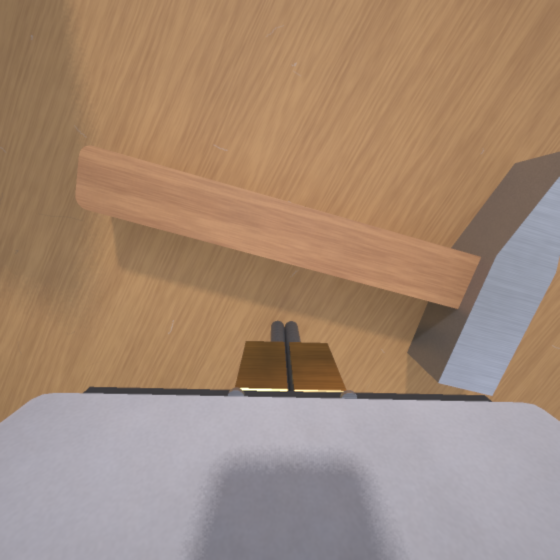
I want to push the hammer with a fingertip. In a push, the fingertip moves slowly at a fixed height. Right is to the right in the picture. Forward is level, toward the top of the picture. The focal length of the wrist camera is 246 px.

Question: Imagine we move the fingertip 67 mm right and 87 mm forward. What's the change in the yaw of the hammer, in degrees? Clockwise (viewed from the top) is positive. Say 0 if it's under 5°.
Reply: 53
